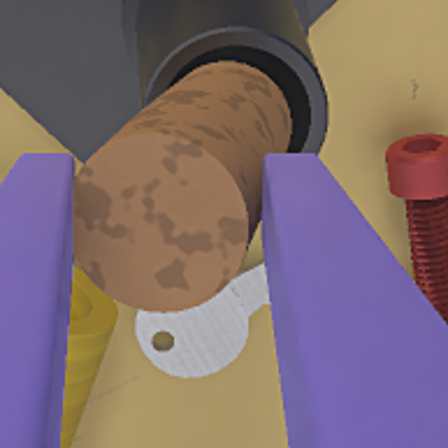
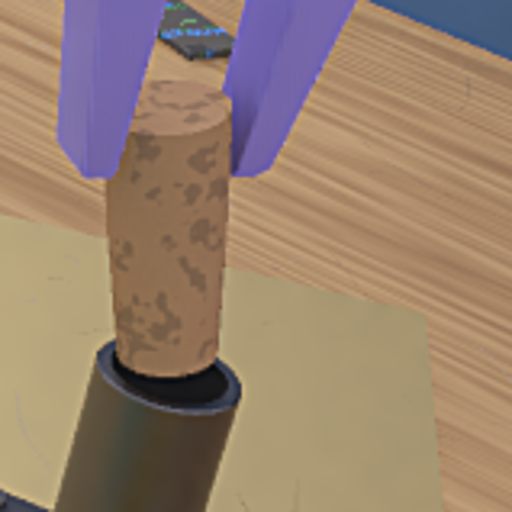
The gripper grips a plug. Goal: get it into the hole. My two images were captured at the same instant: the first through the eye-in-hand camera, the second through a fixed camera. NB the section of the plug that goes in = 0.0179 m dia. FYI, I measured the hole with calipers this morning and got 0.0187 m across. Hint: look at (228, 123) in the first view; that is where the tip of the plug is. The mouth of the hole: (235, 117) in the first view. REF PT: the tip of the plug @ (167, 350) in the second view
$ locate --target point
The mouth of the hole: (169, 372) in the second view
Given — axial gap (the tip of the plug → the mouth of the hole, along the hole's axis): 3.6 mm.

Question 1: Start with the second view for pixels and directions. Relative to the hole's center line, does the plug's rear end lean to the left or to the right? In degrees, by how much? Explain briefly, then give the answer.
Tip at (167, 350)
30 mm back along its center line: (166, 176)
If it were straight, that would be at (217, 177)
The difference has a component of 49.3 px to the left
At about 6.81 px/mm, that's 49.3 / 6.81 = 7.2 mm
Its rear end leans asin(7.2 / 30) = 14° that way, so its tip points to the right
Answer: left, 14°
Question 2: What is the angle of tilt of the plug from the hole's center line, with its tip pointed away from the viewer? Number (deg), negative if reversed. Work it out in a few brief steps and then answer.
If it were straight, the plug would be seen about 63° from end-on
It's seen about 59° from end-on
Its rear end leans 63 - 59 = 4° toward the viewer, so its tip points away from the viewer
Answer: 4
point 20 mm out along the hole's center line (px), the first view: (247, 174)
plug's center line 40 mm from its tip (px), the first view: (158, 220)
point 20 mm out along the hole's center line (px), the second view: (202, 259)
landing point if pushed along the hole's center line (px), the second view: (161, 370)
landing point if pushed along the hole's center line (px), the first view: (226, 113)
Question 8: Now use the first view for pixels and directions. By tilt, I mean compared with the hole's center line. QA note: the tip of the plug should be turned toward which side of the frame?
Left
